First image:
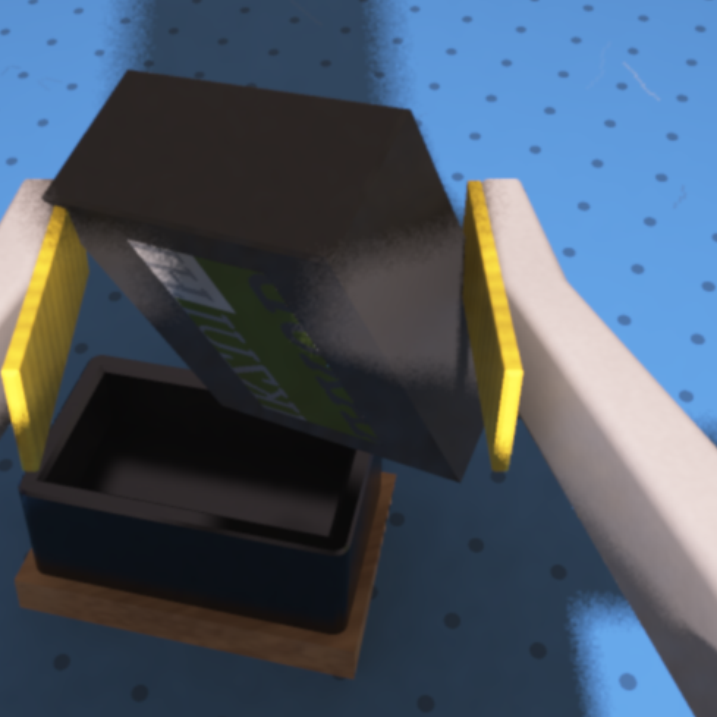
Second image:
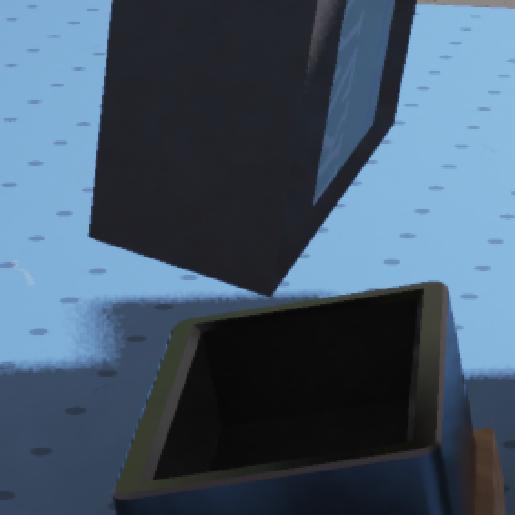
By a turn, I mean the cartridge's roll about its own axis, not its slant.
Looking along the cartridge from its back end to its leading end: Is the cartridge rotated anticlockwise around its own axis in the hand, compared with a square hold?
no
